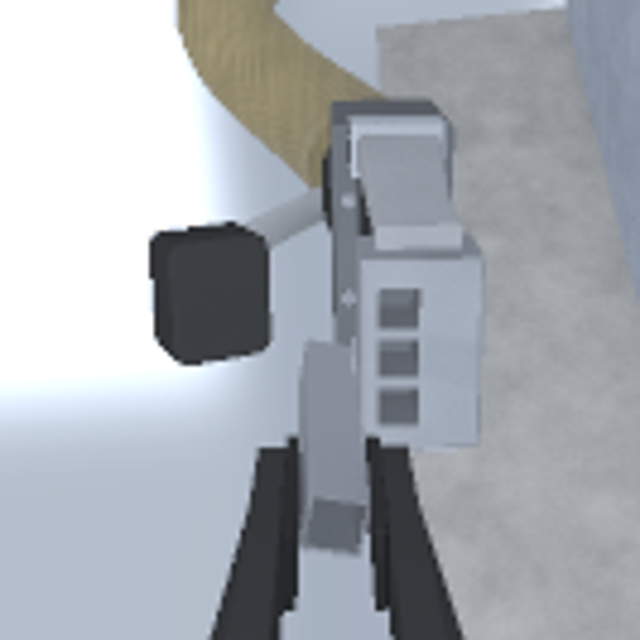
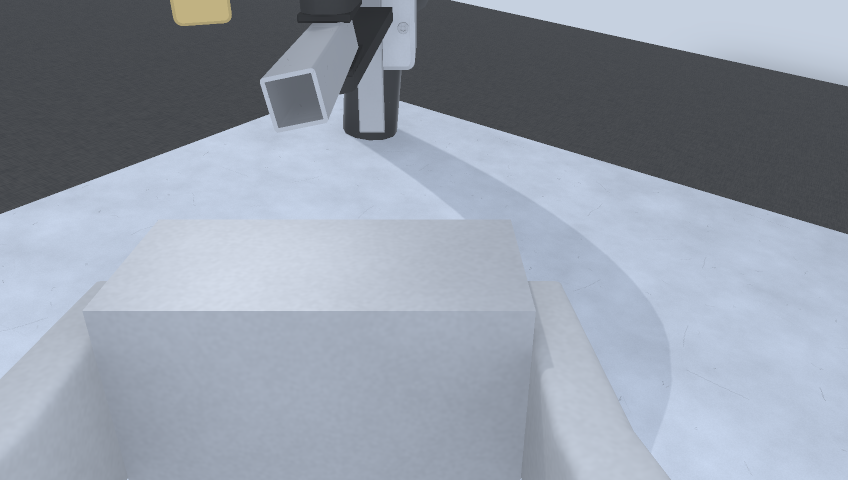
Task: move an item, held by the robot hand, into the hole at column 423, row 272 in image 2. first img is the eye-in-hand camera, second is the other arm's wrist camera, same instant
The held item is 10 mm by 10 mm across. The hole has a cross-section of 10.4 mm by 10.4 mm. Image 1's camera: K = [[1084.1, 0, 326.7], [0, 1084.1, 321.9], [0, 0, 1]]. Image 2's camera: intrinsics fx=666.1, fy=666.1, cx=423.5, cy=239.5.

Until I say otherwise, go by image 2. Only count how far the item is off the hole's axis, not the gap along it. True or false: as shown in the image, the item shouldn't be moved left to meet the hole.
True
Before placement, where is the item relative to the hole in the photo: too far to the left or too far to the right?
It's too far to the left.
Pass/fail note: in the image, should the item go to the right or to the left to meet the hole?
To the right
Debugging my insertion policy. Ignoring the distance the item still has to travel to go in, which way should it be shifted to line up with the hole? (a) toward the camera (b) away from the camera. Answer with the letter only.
b
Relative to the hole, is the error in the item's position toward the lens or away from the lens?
Toward the lens
